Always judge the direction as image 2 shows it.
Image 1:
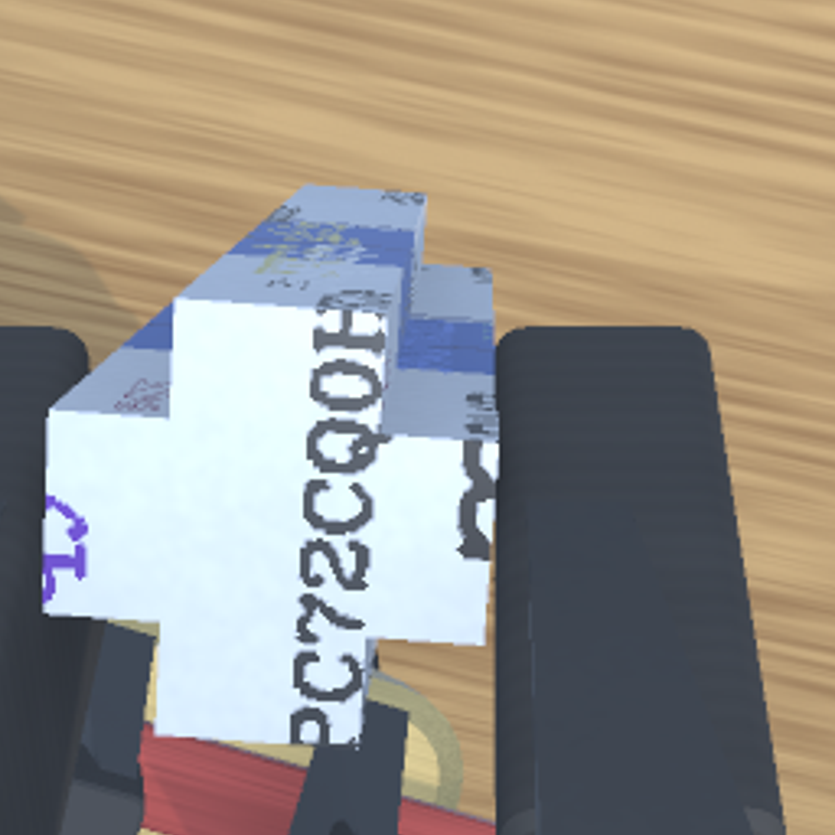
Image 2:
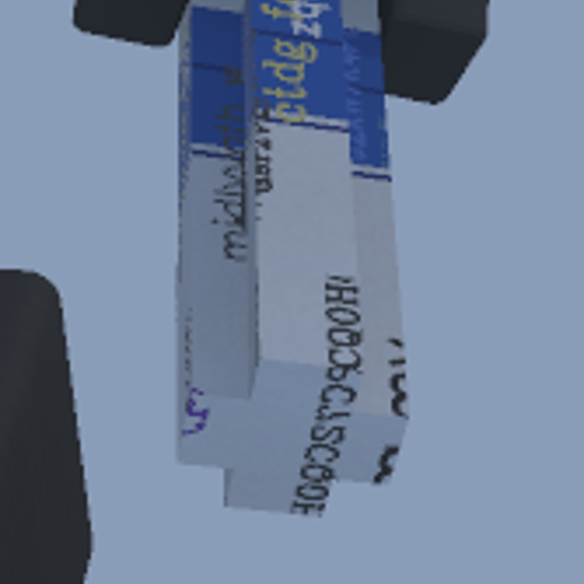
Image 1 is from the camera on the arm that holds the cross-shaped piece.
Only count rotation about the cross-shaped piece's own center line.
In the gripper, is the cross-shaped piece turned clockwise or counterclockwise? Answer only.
counterclockwise
